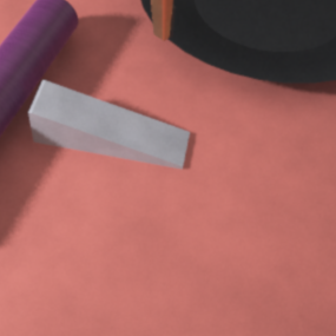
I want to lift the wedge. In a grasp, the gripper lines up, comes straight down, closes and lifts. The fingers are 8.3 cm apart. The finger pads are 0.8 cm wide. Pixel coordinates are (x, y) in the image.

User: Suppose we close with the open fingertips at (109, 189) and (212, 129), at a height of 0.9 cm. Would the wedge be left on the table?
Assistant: Yes
